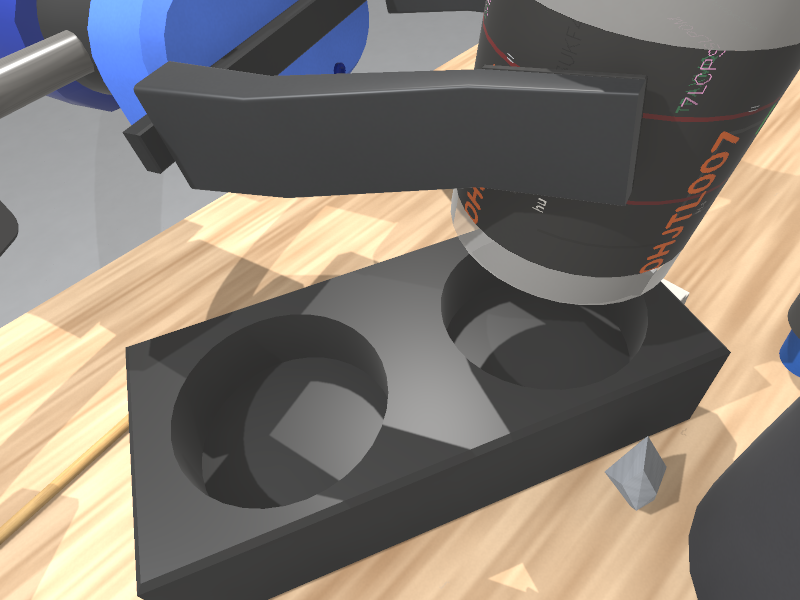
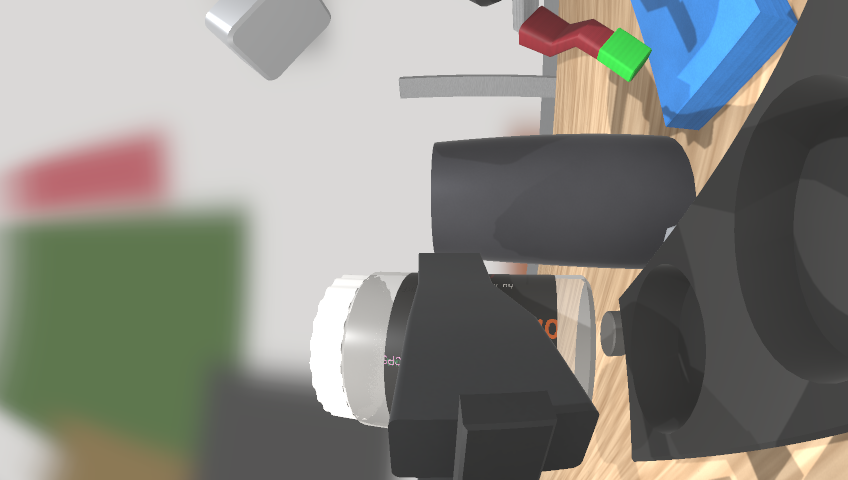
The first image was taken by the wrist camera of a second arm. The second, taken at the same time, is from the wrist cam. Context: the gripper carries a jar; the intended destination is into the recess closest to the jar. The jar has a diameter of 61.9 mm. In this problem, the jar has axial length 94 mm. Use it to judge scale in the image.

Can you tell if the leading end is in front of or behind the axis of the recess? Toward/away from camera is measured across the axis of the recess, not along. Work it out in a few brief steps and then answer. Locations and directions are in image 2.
Image 2: leading end at (583, 359), recess at (662, 349)
Image 1: leading end at (558, 223), recess at (541, 303)
Let g be the gap along the axis, d the offset away from image 2's camera, and s the offset downward in image 2
s ≈ 2.1 mm
In image 2 it looks 29.3 mm out along the axis: 0.89 g + 0.45 d = 29.3
In image 1 it looks 1.5 mm across the axis (right is positive): 0.92 d - 0.39 s = 1.5
Solving: g = 31.6 mm, d = 2.5 mm
Answer: behind
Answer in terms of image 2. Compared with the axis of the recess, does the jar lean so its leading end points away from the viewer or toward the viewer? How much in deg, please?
toward, 9°
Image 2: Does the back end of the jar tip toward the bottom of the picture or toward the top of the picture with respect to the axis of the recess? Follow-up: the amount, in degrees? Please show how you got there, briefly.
Leading end at (583, 359)
50 mm back along its center line: (450, 354)
If it were straight, that would be at (448, 360)
The difference has a component of 5.9 px toward the top of the picture
At about 2.67 px/mm, that's 5.9 / 2.67 = 2.2 mm
Its back end leans asin(2.2 / 50) = 3° that way, so its leading end points toward the bottom of the picture
Answer: up, 3°
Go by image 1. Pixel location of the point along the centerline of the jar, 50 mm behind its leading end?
(625, 50)
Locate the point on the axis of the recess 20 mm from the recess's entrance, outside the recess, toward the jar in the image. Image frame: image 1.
(547, 259)
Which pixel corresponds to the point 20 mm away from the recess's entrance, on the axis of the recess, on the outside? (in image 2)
(614, 352)
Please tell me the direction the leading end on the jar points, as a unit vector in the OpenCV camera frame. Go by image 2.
[0.96, 0.01, -0.26]
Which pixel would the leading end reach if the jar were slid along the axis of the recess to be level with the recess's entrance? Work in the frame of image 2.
(659, 354)
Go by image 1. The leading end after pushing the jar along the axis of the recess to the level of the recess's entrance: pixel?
(546, 297)
